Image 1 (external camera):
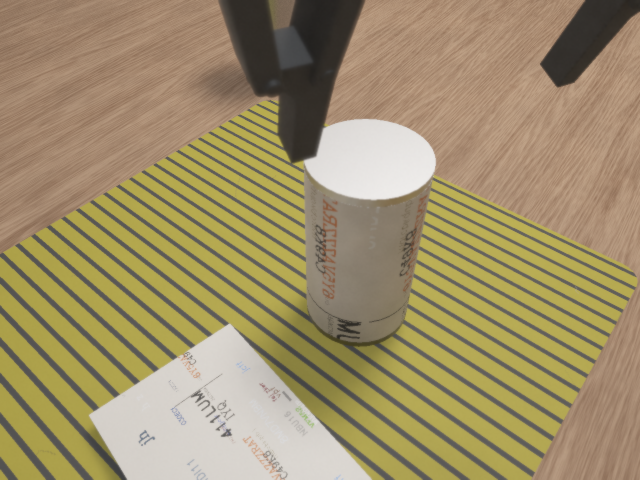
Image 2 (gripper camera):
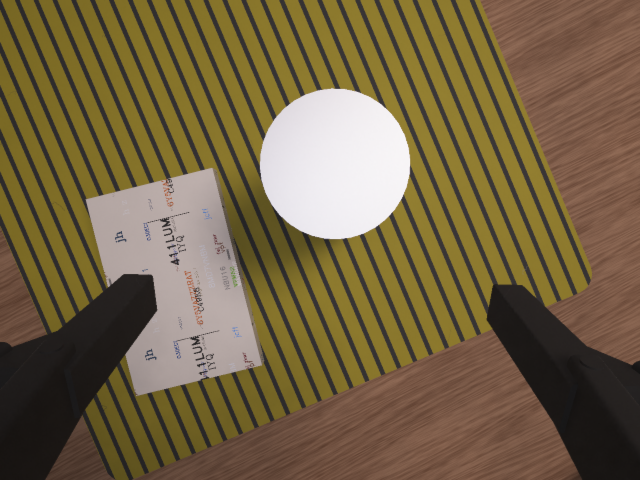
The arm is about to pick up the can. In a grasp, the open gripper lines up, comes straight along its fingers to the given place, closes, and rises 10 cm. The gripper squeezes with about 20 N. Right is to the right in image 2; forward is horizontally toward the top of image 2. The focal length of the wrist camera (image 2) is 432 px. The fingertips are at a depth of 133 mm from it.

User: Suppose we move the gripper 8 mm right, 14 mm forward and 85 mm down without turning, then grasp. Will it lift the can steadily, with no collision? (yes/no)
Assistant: no
